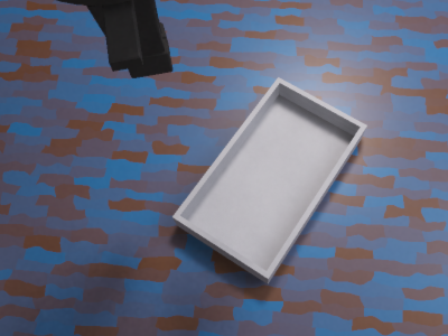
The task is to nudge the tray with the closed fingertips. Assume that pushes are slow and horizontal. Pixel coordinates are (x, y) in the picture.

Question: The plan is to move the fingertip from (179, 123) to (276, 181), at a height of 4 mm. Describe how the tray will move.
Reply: It slides along with almost no turn.
